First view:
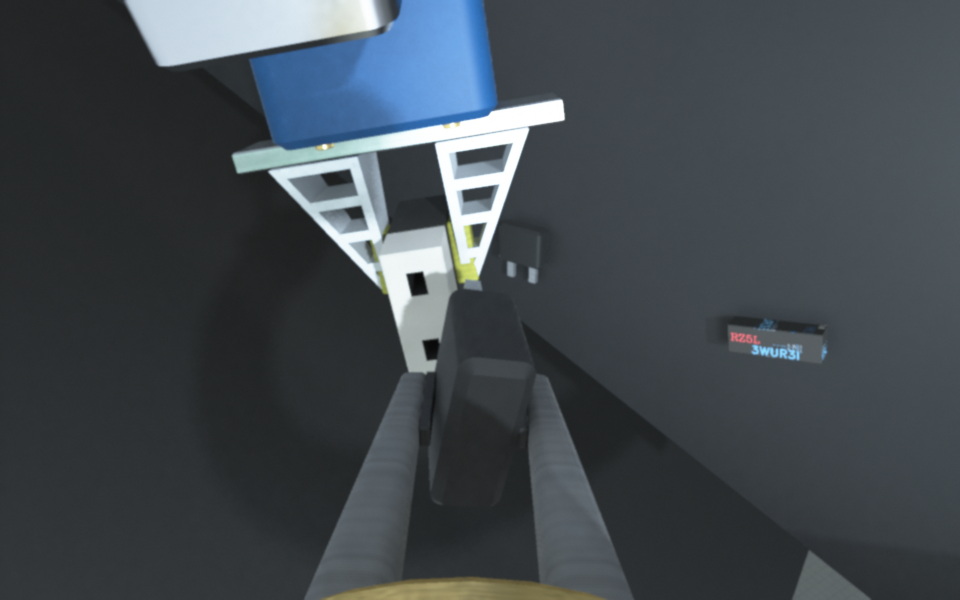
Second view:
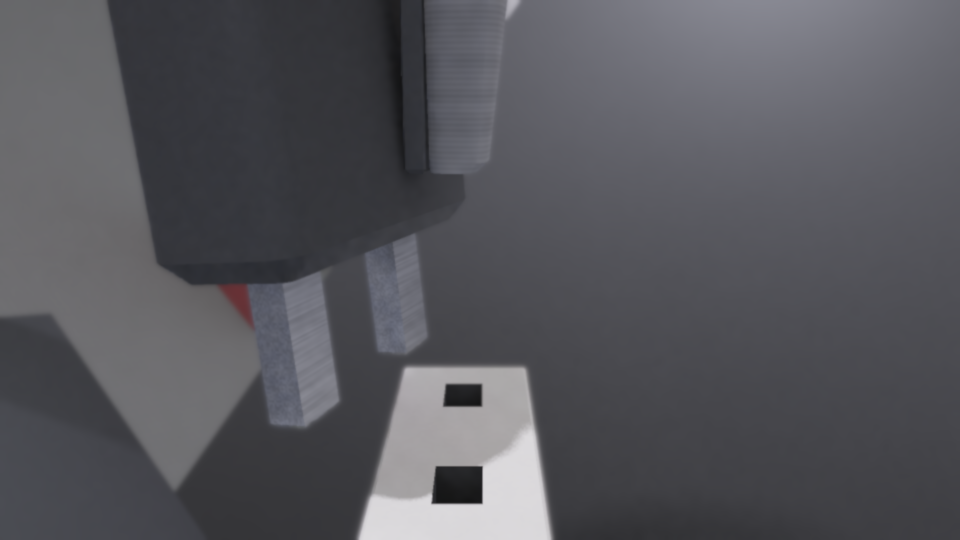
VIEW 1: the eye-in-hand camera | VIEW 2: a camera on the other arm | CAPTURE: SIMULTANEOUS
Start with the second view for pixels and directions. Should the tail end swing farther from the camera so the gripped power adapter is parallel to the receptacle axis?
No

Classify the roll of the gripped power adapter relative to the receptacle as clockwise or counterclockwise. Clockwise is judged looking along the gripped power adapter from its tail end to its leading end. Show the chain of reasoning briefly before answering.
Across its leading end, its midline runs from [345, 377] to [376, 378]
Matched to the receptacle, that would run from [343, 380] to [378, 376]
So it's rolled about 20° clockwise
=> Clockwise

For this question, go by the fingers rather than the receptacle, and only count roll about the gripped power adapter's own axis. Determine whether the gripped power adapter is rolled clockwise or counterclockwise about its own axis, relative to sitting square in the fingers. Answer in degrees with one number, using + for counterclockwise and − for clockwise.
-10
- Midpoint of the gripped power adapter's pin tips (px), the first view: [463, 323]
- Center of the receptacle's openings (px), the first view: [425, 317]
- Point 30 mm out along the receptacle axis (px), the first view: [414, 377]
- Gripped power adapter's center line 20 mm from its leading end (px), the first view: [469, 366]
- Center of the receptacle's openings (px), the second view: [461, 433]
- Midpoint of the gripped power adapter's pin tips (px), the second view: [361, 378]
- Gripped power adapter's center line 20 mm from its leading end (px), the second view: [336, 204]
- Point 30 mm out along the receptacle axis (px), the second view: [459, 177]
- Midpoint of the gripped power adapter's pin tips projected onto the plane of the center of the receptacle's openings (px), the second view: [363, 434]
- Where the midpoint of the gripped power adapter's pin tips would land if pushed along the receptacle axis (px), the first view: [463, 311]

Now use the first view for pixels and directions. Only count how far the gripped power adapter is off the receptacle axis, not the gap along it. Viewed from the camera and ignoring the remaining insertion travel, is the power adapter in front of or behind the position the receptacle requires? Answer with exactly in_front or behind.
in_front

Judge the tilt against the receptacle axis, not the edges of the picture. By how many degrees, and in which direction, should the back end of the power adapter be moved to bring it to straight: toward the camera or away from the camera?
2°, toward the camera

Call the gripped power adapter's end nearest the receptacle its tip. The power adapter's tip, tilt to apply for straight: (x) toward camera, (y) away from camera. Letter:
y

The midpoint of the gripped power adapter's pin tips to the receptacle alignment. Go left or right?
Left
